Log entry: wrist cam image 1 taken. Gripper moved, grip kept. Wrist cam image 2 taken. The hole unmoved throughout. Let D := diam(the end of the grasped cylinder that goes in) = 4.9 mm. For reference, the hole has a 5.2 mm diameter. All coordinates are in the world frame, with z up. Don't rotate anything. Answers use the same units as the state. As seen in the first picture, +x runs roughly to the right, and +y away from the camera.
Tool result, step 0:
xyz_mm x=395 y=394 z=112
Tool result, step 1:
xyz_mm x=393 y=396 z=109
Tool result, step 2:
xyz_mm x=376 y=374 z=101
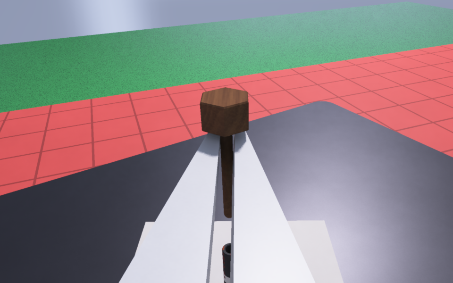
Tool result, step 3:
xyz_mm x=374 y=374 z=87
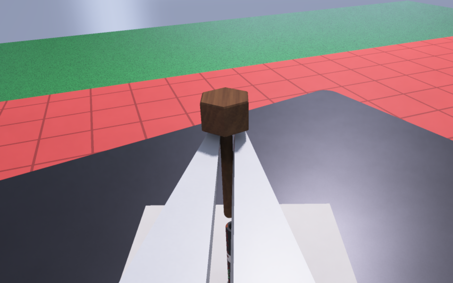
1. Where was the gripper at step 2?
x=376 y=374 z=101
